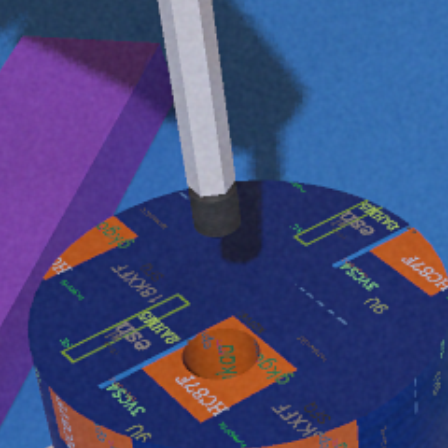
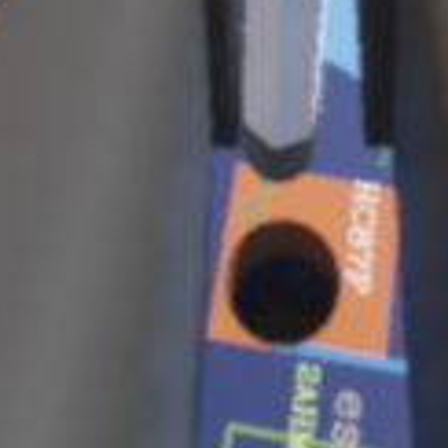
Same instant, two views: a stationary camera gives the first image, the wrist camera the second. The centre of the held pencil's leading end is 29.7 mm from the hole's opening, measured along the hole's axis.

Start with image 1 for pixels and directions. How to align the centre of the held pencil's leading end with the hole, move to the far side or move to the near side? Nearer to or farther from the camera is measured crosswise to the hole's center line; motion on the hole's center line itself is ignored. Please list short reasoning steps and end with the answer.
Image 1: leading end at (218, 226), hole at (221, 353)
Image 2: leading end at (279, 149), hole at (282, 280)
Let g be the gap along the axis, d the offset away from image 1's camera, and s the offset to the right in image 1
s ≈ 2.2 mm
In image 1 it looks 20.5 mm out along the axis: 0.75 g + 0.66 d = 20.5
In image 2 it looks 11.8 mm out along the axis: 0.28 g - 0.71 d + 0.64 s = 11.8
Solving: g = 29.9 mm, d = -2.9 mm
=> far side
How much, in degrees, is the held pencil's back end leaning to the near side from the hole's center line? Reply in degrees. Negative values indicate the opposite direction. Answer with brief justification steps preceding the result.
Leading end at (218, 226)
30 mm back along its center line: (195, 72)
If it were straight, that would be at (197, 67)
The difference has a component of 4.5 px to the near side
At about 3.52 px/mm, that's 4.5 / 3.52 = 1.3 mm
Its back end leans asin(1.3 / 30) = 2° that way, so its leading end points to the far side
=> 2
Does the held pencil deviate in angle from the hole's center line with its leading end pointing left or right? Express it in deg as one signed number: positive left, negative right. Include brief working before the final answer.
Leading end at (218, 226)
30 mm back along its center line: (195, 72)
If it were straight, that would be at (197, 67)
The difference has a component of 3.1 px left
At about 6.77 px/mm, that's 3.1 / 6.77 = 0.5 mm
Its back end leans asin(0.5 / 30) = 1° that way, so its leading end points right
=> -1
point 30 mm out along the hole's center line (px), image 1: (202, 216)
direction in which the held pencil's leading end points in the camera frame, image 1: [-0.02, 0.72, 0.69]
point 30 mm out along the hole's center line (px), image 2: (278, 184)
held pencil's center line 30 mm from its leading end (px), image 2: (286, 6)
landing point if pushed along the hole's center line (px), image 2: (283, 247)
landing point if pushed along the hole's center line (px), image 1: (235, 362)
